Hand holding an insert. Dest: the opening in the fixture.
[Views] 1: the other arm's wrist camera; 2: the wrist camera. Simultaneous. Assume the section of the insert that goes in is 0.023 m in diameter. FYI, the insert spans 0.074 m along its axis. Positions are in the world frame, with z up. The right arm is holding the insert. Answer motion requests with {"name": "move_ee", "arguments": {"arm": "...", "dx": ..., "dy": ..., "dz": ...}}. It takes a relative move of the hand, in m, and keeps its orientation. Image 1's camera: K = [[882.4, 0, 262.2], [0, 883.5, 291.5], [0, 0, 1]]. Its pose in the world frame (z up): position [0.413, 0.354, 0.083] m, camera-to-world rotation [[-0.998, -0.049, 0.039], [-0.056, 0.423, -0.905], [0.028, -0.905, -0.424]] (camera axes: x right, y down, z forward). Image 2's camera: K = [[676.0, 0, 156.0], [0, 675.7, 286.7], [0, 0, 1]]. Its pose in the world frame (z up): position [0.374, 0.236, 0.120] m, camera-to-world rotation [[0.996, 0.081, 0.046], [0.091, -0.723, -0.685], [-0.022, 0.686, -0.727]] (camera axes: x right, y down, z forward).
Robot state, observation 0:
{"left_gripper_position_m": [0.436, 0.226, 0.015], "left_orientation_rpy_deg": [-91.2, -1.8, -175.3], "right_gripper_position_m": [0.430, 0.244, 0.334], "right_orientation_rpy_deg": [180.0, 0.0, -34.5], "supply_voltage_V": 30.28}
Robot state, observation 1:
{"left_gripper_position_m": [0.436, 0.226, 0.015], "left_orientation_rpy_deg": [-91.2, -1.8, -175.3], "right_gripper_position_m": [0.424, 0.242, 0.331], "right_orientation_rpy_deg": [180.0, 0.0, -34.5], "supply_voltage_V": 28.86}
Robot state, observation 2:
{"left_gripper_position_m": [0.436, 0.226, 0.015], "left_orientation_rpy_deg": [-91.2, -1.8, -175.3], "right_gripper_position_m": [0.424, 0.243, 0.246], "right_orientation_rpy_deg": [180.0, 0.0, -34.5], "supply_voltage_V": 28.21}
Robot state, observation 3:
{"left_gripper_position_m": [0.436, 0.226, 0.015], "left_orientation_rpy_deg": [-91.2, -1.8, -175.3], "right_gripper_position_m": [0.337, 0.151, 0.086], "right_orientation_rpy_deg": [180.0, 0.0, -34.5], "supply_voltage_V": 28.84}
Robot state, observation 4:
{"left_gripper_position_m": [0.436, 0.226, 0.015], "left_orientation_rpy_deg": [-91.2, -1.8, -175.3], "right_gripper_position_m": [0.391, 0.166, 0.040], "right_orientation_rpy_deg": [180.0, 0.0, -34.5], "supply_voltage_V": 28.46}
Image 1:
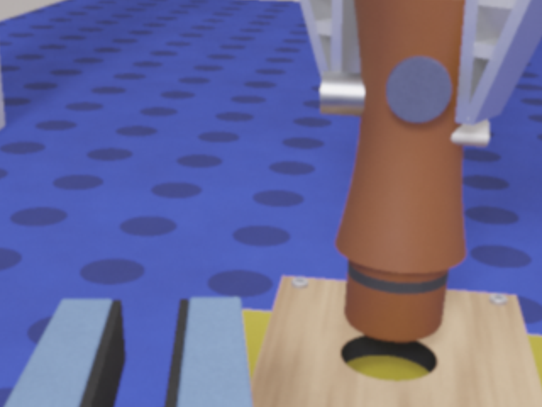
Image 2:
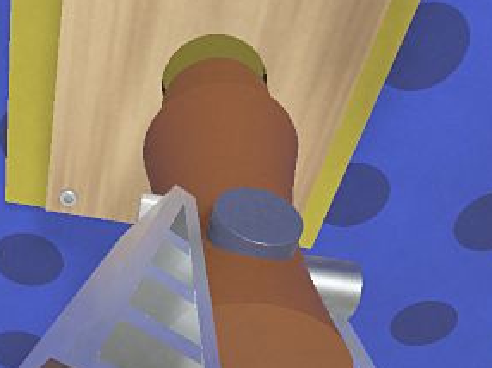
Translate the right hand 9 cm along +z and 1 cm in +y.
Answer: {"name": "move_ee", "arguments": {"arm": "right", "dx": 0.000, "dy": 0.010, "dz": 0.090}}
